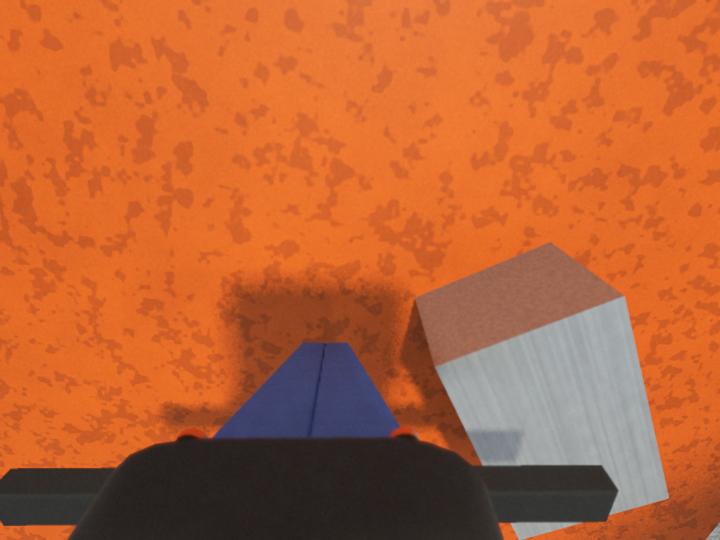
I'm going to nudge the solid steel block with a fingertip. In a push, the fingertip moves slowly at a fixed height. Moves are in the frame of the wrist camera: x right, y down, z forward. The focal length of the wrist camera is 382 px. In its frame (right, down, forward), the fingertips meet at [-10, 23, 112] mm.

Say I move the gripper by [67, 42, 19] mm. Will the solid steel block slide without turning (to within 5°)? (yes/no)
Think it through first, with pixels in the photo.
The push goes from [325, 347] to [528, 458].
In the photo, it goes mostly right.
The center of mass is at [534, 392]. Projected to the push's height, it's at [532, 387].
The push's line passes below the center of mass.
Pushing right, below the center of mass, turns it counterclockwise.
Answer: no
